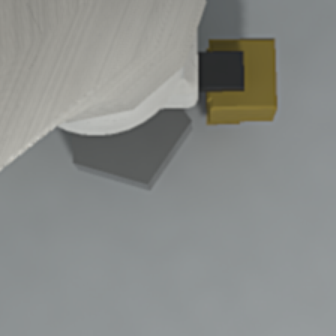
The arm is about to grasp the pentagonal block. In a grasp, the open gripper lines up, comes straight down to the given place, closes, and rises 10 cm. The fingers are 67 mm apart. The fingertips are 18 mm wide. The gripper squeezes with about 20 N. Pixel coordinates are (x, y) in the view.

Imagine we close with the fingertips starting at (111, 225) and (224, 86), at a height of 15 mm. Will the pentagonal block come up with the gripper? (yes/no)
yes
